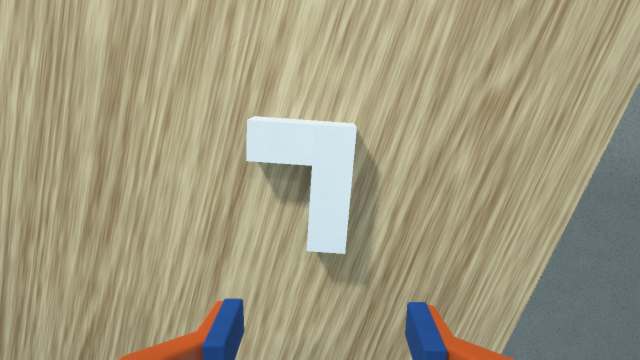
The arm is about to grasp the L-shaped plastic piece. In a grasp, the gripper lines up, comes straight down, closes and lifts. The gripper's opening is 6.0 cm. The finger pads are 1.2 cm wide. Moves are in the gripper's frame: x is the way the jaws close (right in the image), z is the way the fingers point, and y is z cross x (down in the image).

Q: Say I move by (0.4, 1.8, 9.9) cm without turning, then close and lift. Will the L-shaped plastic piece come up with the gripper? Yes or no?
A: Yes
